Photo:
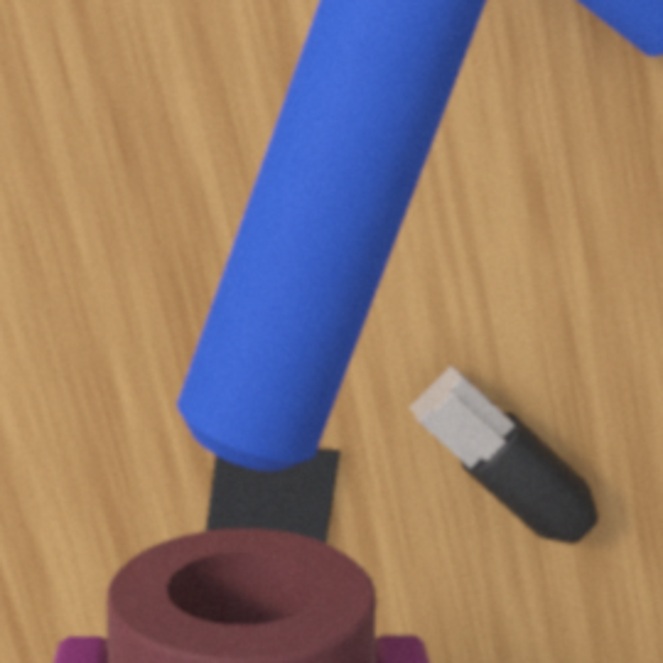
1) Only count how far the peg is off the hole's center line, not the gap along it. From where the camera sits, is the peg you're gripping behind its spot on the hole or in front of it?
Behind
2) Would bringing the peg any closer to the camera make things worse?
No
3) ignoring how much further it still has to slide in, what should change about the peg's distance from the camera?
make it closer
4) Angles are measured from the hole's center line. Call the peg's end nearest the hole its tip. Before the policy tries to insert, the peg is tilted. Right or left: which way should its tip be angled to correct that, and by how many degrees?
Right, 19 degrees
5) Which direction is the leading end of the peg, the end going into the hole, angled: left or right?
left
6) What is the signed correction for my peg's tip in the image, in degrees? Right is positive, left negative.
19°
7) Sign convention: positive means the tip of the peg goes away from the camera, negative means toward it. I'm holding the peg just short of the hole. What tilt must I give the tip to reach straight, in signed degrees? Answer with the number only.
2
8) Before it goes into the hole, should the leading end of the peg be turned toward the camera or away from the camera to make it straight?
away
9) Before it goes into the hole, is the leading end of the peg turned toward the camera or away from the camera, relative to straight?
toward
